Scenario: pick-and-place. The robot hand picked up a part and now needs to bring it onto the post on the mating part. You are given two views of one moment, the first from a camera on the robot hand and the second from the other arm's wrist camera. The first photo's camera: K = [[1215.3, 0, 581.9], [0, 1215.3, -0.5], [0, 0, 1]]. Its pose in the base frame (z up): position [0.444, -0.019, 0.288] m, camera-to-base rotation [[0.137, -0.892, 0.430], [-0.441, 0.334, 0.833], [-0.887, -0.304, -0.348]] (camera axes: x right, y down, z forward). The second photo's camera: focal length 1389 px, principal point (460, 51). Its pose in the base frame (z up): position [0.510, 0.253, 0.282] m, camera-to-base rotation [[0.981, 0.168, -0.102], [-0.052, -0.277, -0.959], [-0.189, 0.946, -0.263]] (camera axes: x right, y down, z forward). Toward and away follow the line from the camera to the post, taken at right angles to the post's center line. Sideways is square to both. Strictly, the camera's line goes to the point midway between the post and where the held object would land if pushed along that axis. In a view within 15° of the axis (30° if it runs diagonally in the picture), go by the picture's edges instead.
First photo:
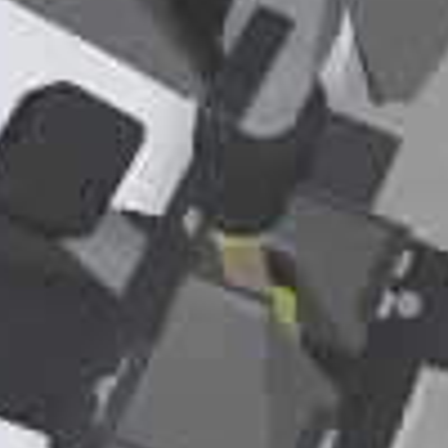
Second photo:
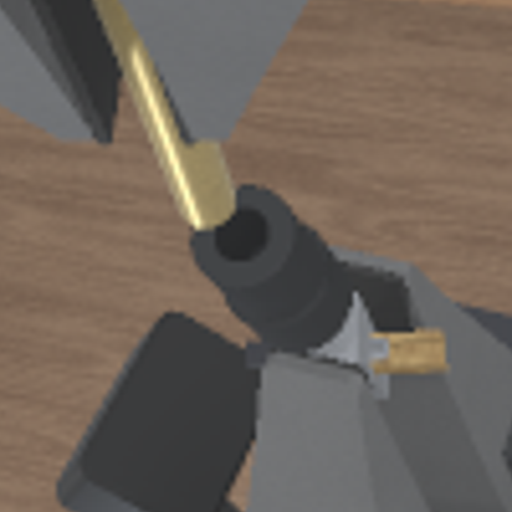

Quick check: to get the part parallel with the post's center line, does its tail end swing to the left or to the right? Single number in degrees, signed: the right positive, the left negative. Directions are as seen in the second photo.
-10
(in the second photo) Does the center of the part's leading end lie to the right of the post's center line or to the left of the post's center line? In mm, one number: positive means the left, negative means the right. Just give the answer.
-2.0
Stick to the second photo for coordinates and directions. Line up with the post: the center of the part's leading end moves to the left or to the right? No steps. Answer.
left
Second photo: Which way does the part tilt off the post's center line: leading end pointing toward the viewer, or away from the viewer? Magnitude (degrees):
1 degree toward
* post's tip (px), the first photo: (233, 224)
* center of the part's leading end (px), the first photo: (242, 192)
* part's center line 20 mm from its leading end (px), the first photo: (260, 119)
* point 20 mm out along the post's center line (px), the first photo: (220, 177)
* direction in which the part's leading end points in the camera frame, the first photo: [-0.32, 0.49, 0.81]
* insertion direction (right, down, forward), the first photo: [-0.19, 0.40, 0.90]
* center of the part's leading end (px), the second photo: (241, 234)
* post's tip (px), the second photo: (207, 202)
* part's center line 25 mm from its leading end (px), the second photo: (304, 304)
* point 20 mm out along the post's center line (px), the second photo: (237, 283)
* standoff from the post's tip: 9.5 mm
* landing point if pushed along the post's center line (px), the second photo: (227, 193)
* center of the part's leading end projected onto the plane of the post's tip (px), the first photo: (247, 213)
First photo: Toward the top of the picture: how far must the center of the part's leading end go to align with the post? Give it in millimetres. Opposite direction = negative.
-1.4
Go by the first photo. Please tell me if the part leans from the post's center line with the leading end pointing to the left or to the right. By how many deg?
8 degrees left
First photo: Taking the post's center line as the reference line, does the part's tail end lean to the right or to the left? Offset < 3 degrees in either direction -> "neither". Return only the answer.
right
